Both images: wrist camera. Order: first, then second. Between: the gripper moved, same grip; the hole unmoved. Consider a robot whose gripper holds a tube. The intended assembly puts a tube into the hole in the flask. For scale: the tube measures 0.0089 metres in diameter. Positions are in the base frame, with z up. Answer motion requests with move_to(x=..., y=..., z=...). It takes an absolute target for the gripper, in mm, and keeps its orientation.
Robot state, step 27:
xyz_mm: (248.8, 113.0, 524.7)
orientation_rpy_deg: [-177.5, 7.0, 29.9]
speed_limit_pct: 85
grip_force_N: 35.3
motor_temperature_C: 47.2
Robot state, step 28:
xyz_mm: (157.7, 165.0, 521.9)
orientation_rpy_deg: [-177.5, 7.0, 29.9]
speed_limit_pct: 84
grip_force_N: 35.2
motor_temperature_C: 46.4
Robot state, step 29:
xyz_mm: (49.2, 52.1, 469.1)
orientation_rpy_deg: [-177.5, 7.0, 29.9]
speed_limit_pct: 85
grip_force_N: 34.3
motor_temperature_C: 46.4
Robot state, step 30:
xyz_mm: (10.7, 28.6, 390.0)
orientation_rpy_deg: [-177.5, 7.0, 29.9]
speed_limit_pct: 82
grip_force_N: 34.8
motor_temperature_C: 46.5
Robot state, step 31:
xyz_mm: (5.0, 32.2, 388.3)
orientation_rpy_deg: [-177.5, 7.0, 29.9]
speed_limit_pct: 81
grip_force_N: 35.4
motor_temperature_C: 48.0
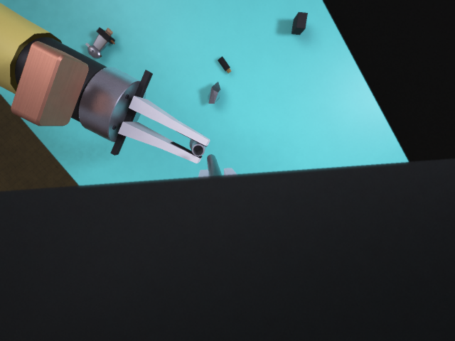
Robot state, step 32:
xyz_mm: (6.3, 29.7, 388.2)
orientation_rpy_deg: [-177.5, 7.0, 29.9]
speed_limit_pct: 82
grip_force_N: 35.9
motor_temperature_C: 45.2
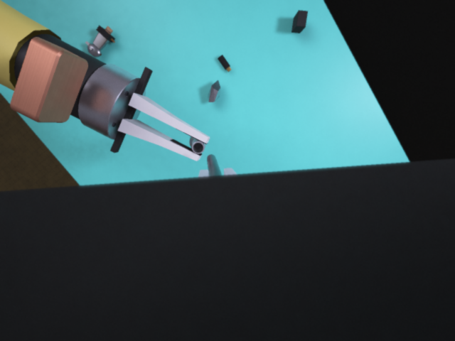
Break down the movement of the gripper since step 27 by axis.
(-242.5, -83.3, -136.5)
